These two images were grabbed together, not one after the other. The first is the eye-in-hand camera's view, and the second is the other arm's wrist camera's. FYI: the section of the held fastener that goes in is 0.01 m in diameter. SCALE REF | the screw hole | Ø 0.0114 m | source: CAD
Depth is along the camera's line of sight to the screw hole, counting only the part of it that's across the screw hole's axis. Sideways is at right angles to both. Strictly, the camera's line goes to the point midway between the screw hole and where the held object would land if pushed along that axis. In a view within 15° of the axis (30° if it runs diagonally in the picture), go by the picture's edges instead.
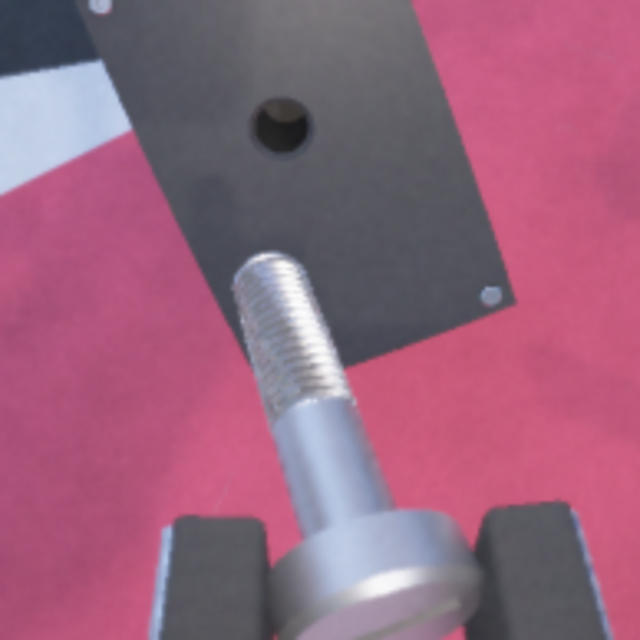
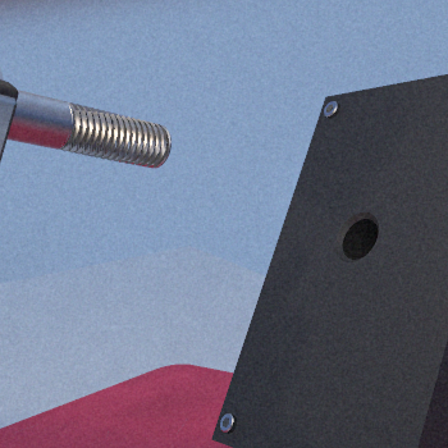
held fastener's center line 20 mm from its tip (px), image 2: (83, 130)
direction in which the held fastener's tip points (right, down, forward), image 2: [0.77, 0.11, 0.63]
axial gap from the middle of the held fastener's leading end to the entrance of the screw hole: 62 mm
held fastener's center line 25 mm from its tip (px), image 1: (314, 420)
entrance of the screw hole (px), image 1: (281, 129)
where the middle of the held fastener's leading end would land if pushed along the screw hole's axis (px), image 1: (282, 154)
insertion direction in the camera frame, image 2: [0.78, 0.40, 0.49]
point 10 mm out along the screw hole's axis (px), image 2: (330, 221)
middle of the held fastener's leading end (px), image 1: (268, 280)
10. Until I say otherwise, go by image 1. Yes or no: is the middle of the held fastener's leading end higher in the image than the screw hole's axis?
no
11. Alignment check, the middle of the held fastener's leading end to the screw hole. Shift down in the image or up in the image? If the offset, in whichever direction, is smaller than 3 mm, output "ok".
up
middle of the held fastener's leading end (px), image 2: (157, 146)
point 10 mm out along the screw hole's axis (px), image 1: (279, 141)
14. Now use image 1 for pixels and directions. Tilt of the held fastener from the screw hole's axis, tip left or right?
left
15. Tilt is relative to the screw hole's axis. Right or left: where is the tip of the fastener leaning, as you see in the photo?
left
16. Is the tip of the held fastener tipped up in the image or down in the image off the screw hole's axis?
up
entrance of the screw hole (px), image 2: (356, 237)
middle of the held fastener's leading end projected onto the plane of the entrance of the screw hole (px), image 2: (345, 255)
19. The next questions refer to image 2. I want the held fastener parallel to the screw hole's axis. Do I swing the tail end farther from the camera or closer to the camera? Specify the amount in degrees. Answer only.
14° farther
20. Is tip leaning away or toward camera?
away
